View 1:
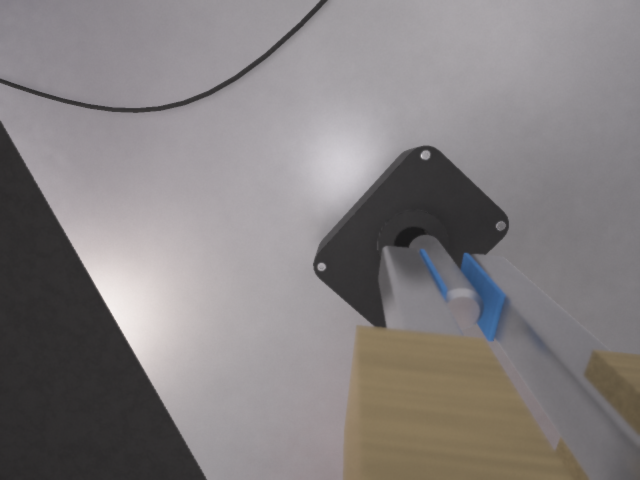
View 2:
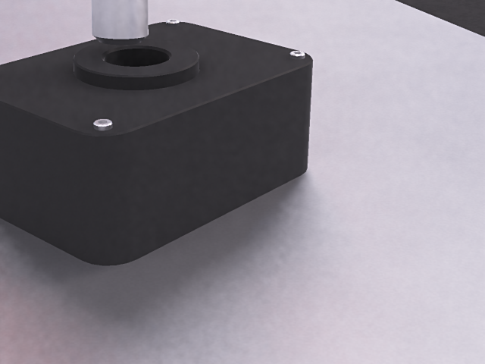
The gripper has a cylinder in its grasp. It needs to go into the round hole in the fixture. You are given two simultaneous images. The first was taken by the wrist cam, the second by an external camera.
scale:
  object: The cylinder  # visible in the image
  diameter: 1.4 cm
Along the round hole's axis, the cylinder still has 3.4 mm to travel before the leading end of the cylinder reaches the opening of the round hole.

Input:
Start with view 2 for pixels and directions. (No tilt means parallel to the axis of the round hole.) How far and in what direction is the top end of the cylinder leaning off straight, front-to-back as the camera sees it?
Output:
6.4° away from the camera
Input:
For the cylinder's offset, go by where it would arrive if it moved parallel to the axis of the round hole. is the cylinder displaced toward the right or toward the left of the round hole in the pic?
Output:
toward the left
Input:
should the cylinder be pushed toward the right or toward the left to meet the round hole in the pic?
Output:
toward the right
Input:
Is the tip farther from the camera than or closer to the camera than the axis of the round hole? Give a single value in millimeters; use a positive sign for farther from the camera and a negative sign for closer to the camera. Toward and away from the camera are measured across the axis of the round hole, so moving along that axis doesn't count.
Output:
+1
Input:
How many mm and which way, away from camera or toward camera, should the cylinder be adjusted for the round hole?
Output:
1 mm toward the camera.
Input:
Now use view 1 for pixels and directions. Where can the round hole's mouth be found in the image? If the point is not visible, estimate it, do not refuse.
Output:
(413, 245)
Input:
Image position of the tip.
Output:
(423, 248)
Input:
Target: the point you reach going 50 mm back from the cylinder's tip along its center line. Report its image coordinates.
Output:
(455, 302)
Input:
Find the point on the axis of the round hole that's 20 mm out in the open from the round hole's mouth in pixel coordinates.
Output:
(422, 256)
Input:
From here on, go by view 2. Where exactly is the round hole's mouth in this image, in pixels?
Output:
(136, 55)
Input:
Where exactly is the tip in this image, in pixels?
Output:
(120, 41)
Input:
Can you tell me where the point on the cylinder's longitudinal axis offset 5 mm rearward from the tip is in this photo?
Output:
(120, 21)
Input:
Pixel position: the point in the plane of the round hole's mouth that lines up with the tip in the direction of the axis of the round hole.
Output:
(121, 54)
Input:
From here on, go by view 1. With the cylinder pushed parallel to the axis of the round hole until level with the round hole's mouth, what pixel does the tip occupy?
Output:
(422, 247)
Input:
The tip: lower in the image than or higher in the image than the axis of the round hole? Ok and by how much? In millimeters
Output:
Lower, 1 mm
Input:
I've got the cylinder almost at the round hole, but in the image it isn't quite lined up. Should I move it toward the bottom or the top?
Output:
top
